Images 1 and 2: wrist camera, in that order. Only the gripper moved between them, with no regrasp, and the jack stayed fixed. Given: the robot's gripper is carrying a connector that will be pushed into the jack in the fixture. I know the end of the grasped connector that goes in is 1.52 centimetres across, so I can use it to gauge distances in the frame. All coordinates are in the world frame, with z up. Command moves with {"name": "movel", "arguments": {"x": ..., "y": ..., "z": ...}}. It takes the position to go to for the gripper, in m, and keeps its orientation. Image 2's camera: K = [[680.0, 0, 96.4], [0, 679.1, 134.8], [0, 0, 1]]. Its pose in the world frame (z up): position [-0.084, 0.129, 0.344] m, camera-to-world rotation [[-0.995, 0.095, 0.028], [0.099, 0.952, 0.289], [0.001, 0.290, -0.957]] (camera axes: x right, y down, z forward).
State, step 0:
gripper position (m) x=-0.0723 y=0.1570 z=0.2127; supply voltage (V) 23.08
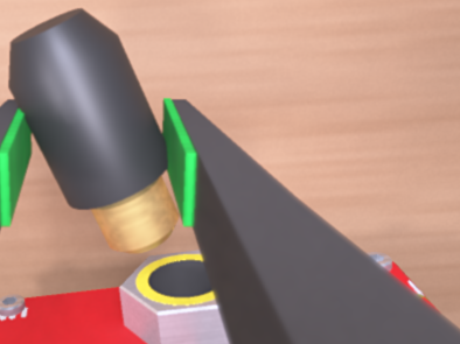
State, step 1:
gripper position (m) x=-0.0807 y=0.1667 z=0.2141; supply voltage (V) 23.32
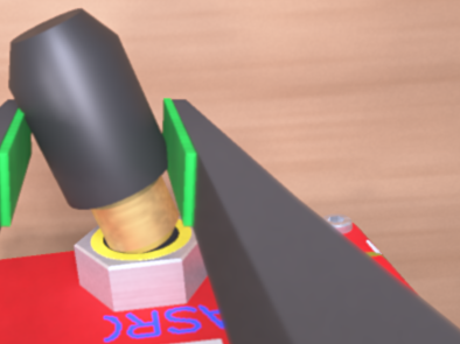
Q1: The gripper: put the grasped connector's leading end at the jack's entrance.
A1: {"name": "movel", "arguments": {"x": -0.0795, "y": 0.1684, "z": 0.2095}}
